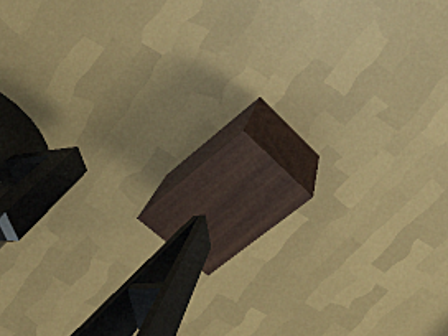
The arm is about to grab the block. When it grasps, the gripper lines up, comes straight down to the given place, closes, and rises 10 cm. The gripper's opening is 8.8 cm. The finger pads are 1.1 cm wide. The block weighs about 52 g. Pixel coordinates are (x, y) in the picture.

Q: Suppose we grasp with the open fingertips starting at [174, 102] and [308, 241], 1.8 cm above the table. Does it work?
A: Yes
